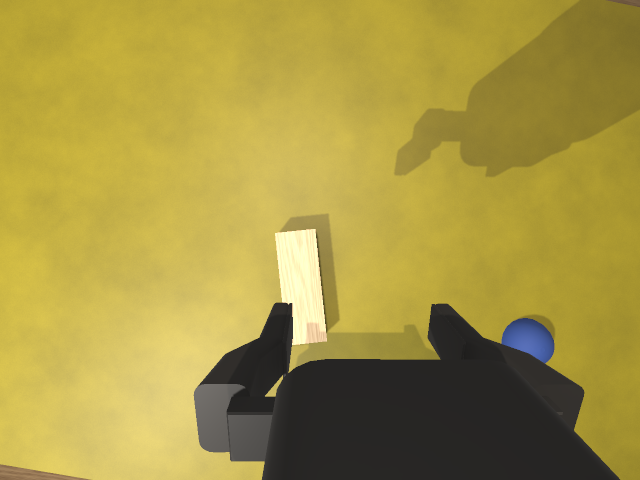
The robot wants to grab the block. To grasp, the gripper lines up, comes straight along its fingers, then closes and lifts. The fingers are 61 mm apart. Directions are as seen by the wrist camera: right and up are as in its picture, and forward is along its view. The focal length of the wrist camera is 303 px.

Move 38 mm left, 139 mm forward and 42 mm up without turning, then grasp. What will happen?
It's held firmly, and lifts cleanly.

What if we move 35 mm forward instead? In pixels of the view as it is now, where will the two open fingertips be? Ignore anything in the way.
(298, 303) and (406, 304)

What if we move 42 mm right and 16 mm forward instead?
(380, 311) and (501, 312)
